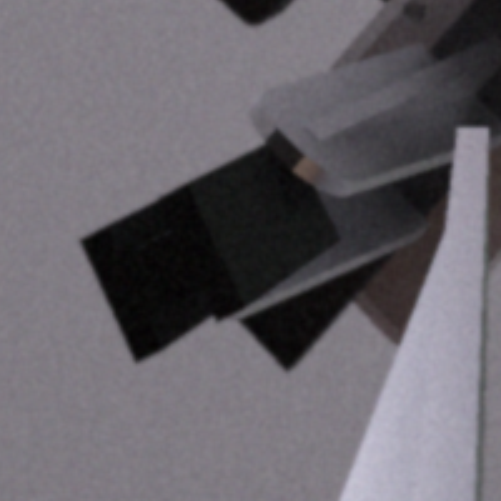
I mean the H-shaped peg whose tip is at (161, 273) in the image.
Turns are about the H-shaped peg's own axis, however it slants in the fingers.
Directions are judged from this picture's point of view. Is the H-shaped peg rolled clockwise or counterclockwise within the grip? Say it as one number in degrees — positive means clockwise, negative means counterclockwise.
21
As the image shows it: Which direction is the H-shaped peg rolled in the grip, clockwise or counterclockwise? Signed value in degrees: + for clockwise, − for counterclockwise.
21
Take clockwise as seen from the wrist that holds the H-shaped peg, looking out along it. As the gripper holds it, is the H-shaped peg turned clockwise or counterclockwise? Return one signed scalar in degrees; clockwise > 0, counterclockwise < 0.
-21
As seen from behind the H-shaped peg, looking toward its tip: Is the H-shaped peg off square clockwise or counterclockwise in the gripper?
Counterclockwise
